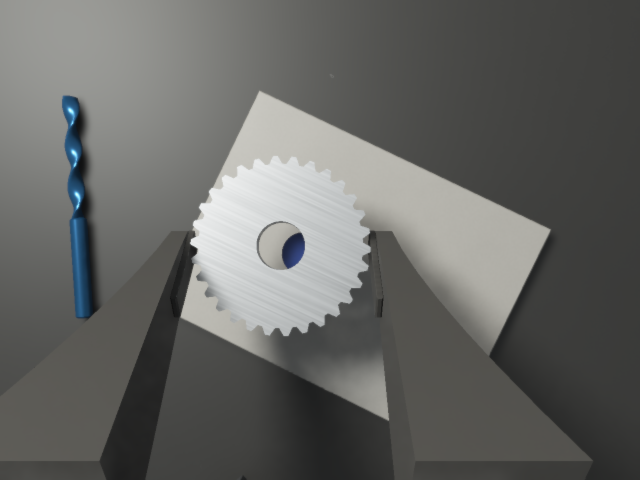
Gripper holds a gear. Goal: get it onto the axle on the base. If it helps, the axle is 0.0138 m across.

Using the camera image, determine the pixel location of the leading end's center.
(282, 246)
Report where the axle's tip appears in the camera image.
(303, 253)
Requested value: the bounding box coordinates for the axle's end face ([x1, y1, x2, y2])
[281, 232, 324, 275]
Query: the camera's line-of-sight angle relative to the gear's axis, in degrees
4°
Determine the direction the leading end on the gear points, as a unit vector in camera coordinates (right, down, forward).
[0.00, 0.03, 1.00]
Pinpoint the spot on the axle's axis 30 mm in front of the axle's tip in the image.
(296, 254)
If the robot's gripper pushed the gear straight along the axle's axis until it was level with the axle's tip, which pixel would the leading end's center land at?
(284, 246)
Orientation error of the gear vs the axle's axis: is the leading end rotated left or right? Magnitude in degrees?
left, 2°
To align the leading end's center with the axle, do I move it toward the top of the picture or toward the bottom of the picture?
down
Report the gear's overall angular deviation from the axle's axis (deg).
3°
